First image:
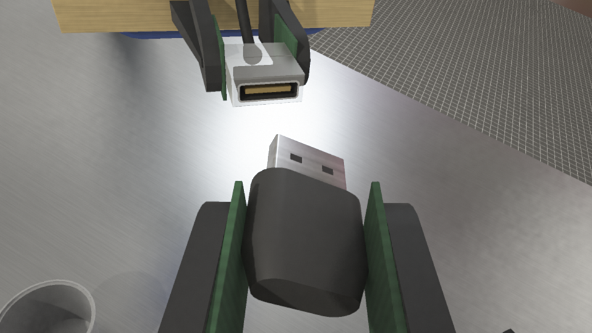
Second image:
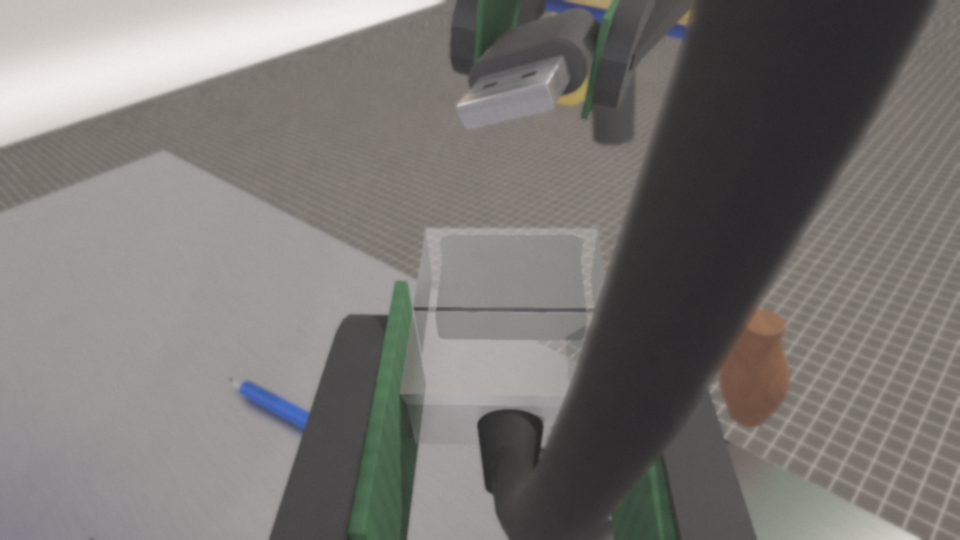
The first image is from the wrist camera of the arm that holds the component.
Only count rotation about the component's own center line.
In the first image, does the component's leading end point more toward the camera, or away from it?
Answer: away
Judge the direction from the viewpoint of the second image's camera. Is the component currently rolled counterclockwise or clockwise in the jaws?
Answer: counterclockwise
